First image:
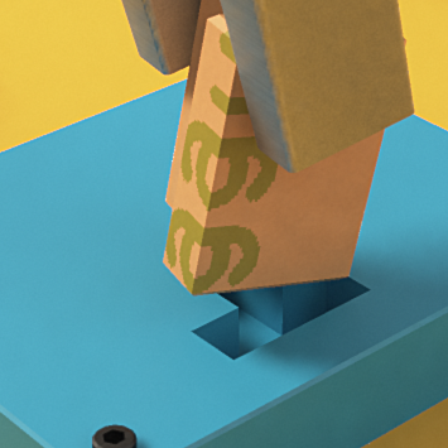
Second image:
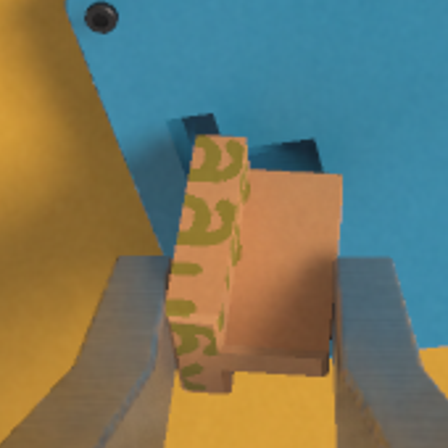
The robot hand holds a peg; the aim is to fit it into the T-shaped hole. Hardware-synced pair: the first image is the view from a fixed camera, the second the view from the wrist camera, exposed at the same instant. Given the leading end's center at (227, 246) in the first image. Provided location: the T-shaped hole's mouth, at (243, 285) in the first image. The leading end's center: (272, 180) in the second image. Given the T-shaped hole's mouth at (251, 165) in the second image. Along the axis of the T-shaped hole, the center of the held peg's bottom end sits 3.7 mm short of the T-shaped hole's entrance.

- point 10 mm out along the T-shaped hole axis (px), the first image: (242, 216)
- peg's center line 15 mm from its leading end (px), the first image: (249, 137)
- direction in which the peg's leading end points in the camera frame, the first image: [-0.17, 0.85, 0.50]
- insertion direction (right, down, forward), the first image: [0.02, 0.82, 0.57]
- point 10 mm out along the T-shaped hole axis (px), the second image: (244, 206)
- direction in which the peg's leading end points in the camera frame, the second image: [0.08, -0.78, 0.62]
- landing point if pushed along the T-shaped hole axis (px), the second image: (274, 165)
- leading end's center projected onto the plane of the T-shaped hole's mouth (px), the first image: (228, 271)
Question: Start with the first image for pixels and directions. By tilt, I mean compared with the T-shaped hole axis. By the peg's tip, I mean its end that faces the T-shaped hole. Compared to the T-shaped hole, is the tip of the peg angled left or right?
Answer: Left.
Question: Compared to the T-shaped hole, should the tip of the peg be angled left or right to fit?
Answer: Right.
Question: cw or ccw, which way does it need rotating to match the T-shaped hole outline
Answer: ccw
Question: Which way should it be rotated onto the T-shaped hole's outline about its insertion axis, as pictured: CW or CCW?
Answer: CCW
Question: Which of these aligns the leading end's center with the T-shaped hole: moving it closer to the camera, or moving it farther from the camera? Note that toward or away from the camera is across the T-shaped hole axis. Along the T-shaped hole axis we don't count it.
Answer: closer
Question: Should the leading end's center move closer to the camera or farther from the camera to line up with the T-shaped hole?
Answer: closer
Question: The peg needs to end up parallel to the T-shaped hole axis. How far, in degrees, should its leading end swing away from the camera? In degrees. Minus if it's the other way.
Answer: 4
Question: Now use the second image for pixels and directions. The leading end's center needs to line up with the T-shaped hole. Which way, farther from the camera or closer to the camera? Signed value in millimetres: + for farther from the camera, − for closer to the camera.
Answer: 0.6
